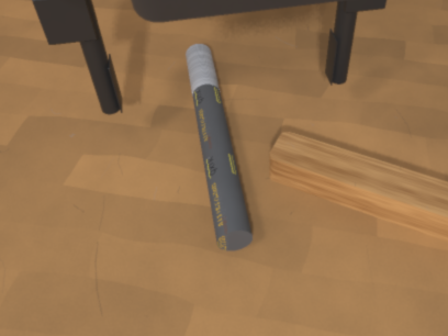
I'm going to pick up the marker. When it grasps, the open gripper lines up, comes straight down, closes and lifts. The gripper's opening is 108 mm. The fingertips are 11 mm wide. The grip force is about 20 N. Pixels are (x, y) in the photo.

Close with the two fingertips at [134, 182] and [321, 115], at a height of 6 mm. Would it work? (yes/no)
yes
